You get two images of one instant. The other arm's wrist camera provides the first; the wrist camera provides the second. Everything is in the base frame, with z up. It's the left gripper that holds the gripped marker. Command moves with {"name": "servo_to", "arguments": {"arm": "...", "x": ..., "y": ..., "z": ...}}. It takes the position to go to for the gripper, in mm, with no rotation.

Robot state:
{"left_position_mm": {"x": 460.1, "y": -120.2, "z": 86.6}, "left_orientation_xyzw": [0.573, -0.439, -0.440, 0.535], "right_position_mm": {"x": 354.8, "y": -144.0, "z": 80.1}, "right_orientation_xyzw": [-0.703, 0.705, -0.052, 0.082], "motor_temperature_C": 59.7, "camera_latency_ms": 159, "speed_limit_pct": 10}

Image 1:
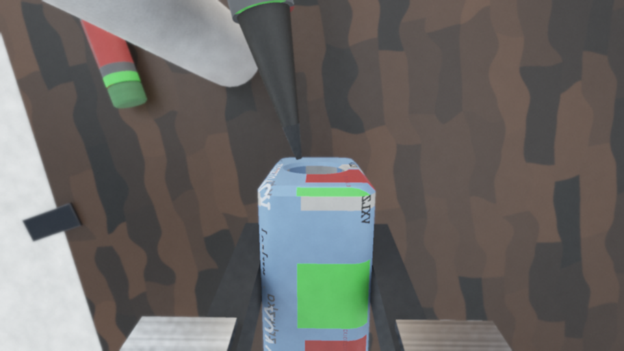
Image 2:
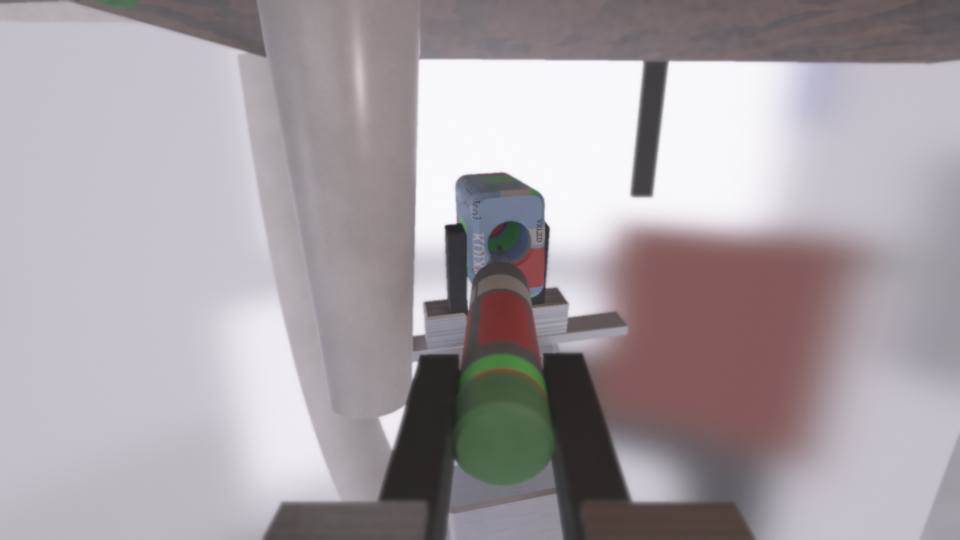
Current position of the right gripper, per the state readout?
{"x": 354.8, "y": -144.0, "z": 80.1}
